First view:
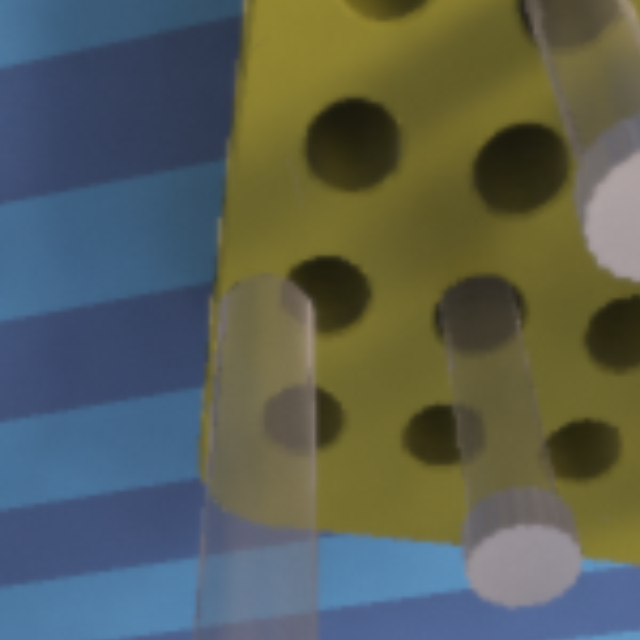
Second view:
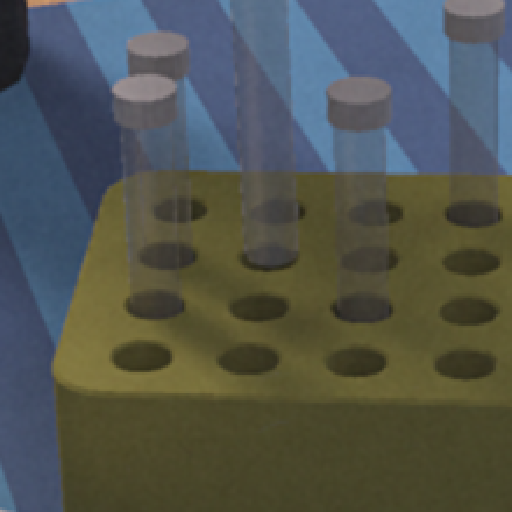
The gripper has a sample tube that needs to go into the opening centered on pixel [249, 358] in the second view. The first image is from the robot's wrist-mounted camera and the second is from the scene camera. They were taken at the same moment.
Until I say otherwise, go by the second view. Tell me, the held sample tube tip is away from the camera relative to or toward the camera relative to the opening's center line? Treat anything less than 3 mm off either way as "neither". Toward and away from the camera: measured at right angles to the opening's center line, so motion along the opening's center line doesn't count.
toward
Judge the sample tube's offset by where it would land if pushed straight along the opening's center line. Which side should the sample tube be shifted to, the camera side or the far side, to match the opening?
The far side, 10 mm.
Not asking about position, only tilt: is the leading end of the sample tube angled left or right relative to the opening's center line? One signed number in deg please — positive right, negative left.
0.8
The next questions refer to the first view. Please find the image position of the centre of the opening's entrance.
(353, 148)
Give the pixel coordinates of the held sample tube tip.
(266, 311)
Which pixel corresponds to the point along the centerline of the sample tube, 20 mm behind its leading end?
(262, 424)
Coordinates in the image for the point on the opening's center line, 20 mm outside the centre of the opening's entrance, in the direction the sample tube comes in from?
(358, 234)
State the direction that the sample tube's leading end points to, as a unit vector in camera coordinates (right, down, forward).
[0.00, -0.71, 0.70]
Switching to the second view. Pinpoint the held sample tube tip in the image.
(271, 254)
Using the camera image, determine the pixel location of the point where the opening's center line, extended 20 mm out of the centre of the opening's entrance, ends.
(245, 267)
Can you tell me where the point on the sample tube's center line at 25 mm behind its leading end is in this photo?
(265, 134)
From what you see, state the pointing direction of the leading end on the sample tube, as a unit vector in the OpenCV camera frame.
[0.06, 0.90, 0.44]
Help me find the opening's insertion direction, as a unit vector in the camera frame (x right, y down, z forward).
[0.05, 0.90, 0.44]
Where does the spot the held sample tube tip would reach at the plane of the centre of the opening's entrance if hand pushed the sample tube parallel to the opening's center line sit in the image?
(276, 383)
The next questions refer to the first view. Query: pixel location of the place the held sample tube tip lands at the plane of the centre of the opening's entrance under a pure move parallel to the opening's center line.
(270, 184)
